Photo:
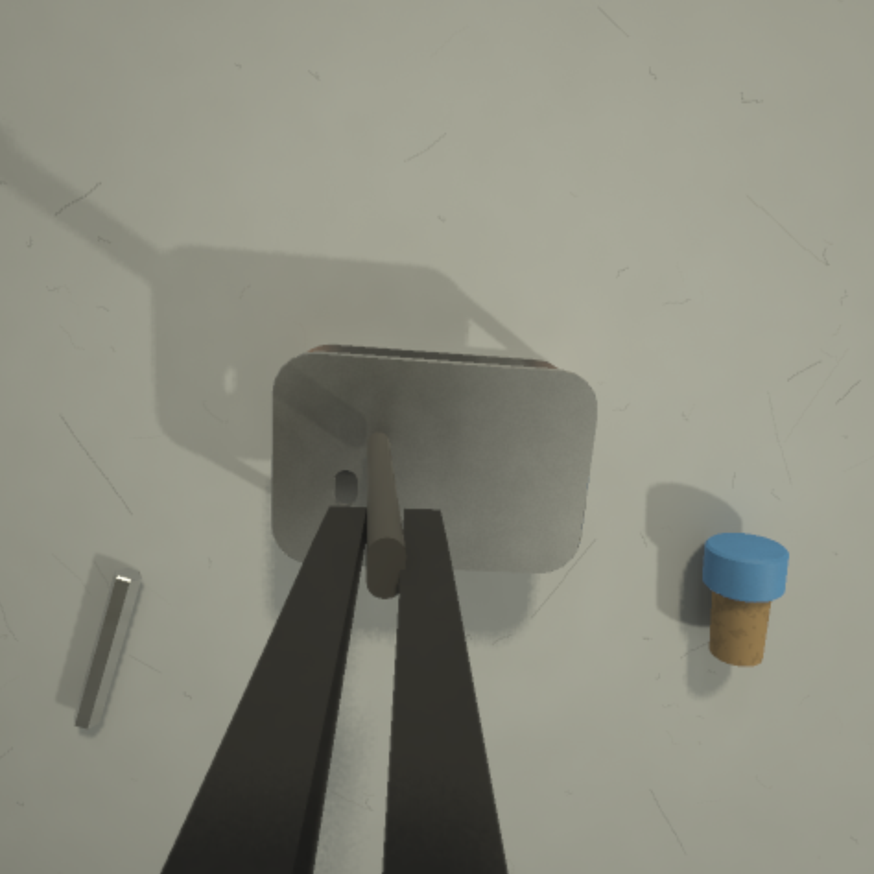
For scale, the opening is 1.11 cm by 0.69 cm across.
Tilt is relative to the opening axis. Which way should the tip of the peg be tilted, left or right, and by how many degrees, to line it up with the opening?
Right, 4 degrees
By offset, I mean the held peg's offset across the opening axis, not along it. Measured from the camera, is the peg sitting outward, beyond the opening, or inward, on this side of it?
Inward
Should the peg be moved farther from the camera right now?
Yes
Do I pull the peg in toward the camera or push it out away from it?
Push it out away from the camera, 14.8 mm.
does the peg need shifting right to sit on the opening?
no
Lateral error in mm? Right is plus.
5.9 mm
